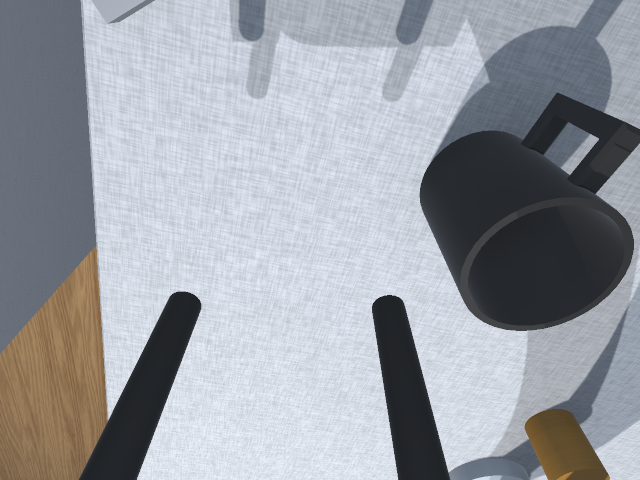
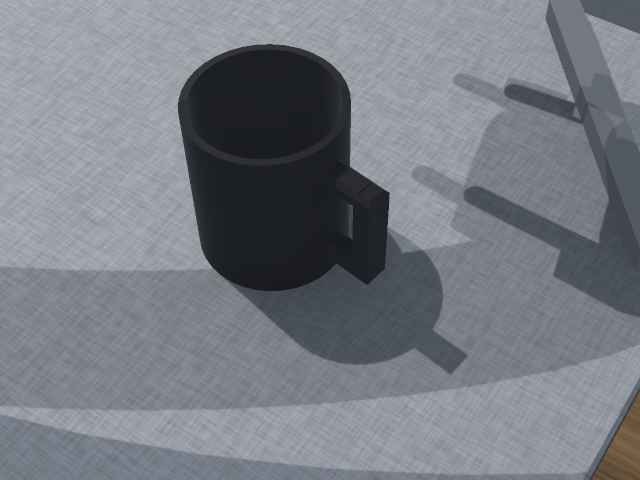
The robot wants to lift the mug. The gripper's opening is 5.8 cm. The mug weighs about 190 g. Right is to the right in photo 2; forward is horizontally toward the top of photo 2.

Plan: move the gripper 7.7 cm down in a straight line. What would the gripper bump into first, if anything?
Nothing
